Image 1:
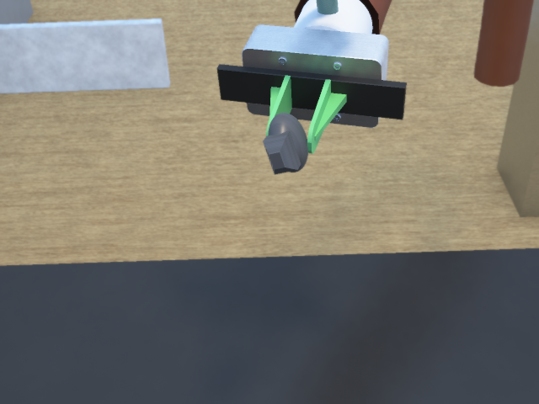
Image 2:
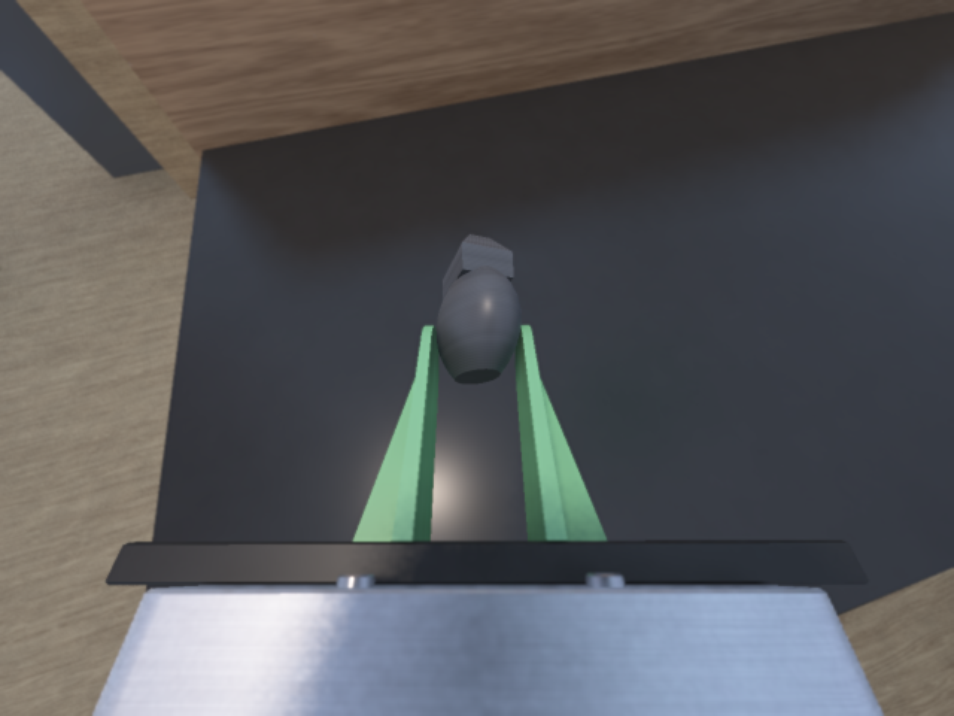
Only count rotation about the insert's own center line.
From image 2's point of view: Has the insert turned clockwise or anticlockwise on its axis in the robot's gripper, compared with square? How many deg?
20° clockwise

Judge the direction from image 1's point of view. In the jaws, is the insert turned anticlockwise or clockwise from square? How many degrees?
20° anticlockwise

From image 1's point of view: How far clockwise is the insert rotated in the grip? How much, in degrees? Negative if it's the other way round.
-20

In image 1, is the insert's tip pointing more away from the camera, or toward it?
Toward

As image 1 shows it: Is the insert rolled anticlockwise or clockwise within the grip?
Anticlockwise
